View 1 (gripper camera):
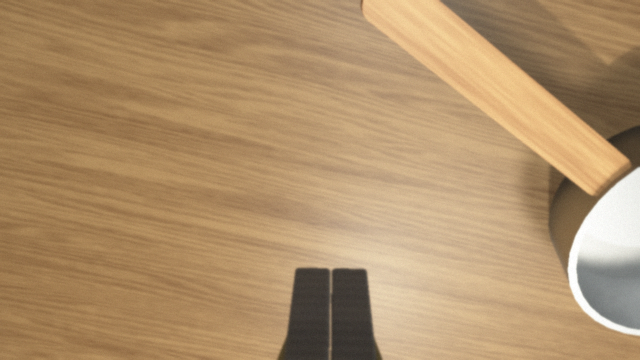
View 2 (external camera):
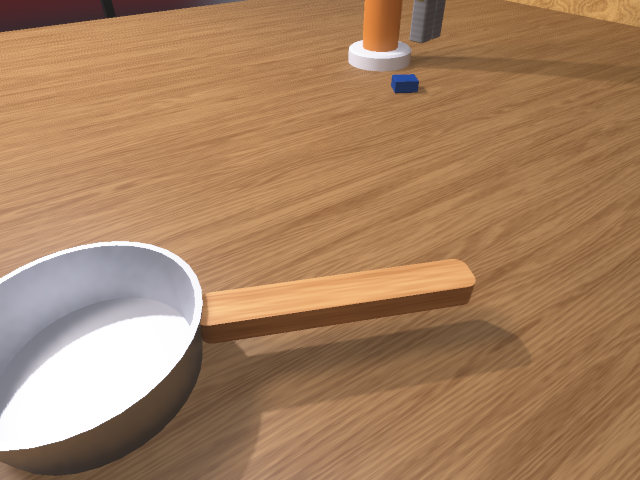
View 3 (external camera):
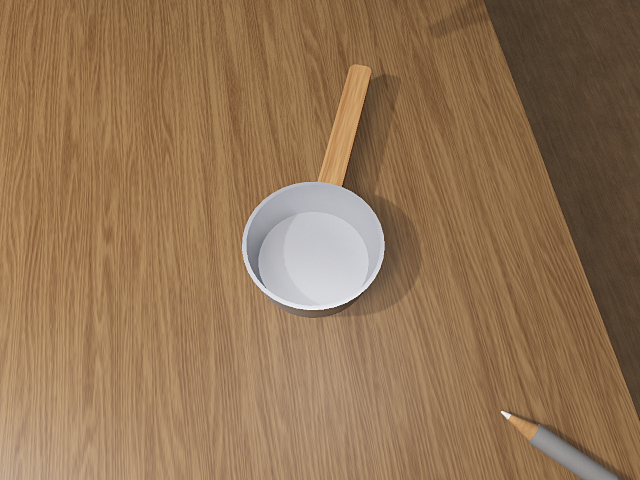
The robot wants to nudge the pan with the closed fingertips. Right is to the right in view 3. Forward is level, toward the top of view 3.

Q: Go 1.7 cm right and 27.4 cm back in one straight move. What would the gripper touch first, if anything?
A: Nothing
